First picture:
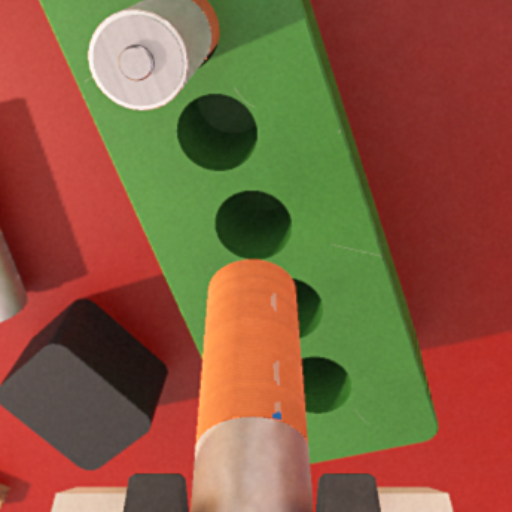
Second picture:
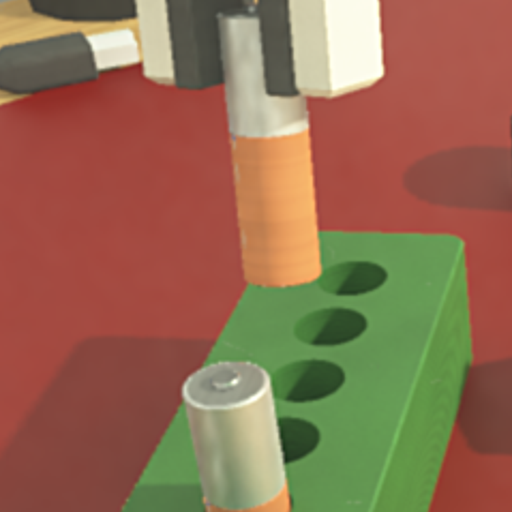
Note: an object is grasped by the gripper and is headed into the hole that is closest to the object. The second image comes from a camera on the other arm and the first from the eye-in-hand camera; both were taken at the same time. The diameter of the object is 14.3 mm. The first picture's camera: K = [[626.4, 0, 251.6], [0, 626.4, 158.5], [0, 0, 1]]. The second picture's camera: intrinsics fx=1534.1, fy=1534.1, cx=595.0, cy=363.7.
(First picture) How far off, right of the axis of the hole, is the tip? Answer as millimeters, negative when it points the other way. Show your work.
Tip at (252, 290), hole at (253, 225)
Gap along the axis ≈ 23.4 mm
Pushed straight in, it lands at (263, 226)
Its miss has a component of 9.6 px right
Scale that way ≈ 5.01 px/mm
Offset = 9.6 / 5.01 = 1.9 mm
Answer: +1.9

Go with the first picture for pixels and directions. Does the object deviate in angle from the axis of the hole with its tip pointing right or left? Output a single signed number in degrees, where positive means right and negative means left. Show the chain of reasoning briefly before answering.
Tip at (252, 290)
30 mm back along its center line: (252, 462)
If it were straight, that would be at (228, 428)
The difference has a component of 29.8 px right
At about 8.19 px/mm, that's 29.8 / 8.19 = 3.6 mm
Its tail end leans asin(3.6 / 30) = 7° that way, so its tip points left
Answer: -7

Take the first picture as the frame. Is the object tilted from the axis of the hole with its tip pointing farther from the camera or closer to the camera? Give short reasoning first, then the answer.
If it were straight, the object would be seen about 33° from end-on
It's seen about 44° from end-on
Its tail end leans 44 - 33 = 11° farther from the camera, so its tip points closer to the camera
Answer: closer
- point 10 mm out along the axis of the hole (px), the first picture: (248, 250)
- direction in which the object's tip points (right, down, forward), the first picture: [0.00, -0.53, 0.85]
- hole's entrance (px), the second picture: (306, 380)
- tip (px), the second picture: (282, 276)
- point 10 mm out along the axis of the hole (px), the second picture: (300, 338)
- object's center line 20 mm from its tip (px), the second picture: (273, 174)
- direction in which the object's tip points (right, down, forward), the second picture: [0.02, 0.94, 0.35]
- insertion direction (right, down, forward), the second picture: [0.02, 0.84, 0.55]
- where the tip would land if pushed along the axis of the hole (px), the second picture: (298, 378)

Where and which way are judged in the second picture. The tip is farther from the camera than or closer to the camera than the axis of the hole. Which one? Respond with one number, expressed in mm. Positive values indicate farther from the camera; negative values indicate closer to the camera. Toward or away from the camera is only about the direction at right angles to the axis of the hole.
+1.2

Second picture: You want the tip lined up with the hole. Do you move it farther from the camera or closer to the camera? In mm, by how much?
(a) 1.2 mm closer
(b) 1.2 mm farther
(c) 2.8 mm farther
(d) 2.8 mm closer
a
